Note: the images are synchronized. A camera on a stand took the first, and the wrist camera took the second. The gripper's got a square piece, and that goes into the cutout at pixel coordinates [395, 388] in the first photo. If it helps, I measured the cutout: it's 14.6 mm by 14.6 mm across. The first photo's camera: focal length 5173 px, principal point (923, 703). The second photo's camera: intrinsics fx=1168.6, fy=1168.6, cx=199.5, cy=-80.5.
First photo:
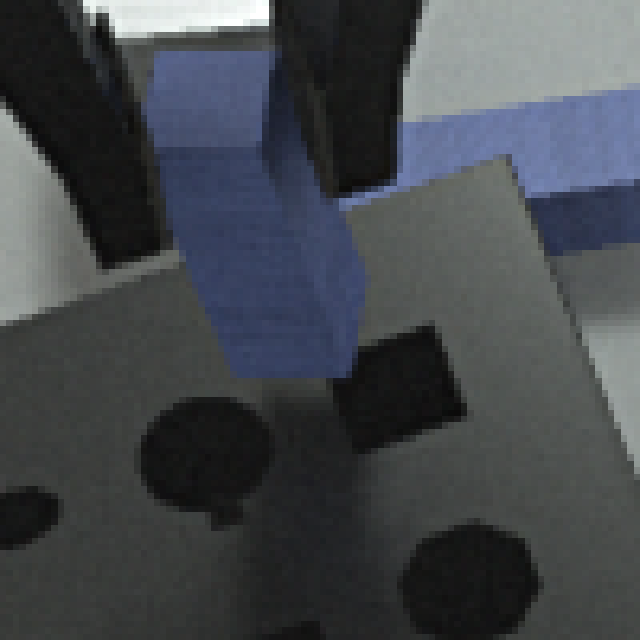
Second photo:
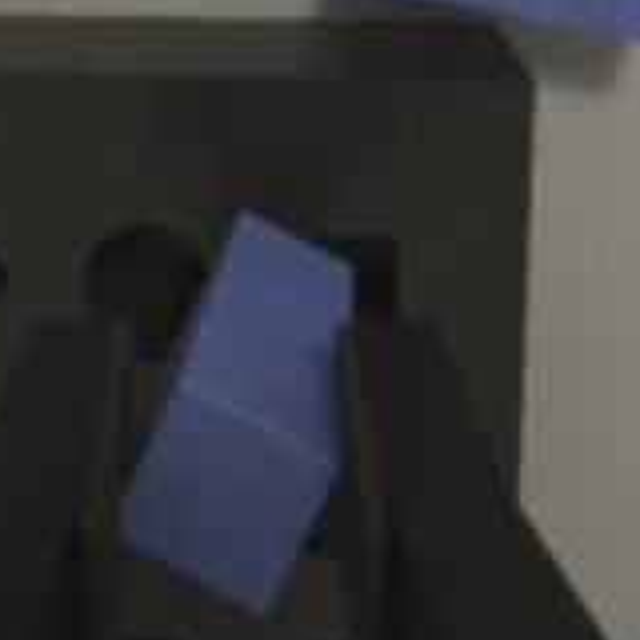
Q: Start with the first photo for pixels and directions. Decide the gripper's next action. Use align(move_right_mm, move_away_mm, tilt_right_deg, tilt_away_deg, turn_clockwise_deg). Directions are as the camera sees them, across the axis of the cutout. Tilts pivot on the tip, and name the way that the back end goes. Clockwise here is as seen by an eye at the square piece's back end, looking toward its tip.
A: align(8.7, -4.6, 4, -5, -25)
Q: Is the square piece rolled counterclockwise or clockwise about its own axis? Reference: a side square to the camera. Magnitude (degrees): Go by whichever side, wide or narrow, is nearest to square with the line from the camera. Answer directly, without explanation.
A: 26.9° clockwise
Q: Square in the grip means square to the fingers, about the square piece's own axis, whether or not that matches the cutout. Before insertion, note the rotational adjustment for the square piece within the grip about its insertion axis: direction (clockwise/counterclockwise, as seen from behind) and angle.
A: Counterclockwise, 25.7°
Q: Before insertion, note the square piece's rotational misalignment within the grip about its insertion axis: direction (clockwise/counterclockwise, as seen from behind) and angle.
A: Clockwise, 25.7°
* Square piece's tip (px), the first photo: (302, 328)
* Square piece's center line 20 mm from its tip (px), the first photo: (260, 229)
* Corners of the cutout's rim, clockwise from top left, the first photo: (320, 360), (434, 321), (471, 417), (355, 456)
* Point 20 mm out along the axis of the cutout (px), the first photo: (371, 301)
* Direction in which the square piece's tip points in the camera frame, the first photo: [0.14, 0.52, 0.85]
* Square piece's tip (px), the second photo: (270, 290)
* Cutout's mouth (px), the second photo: (338, 290)
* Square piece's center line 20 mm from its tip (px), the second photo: (253, 364)
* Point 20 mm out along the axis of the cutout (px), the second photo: (344, 375)
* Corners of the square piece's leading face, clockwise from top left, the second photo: (241, 208), (353, 265), (299, 371), (189, 314)
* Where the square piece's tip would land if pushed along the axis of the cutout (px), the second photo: (272, 249)
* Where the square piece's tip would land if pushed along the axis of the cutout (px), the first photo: (317, 376)
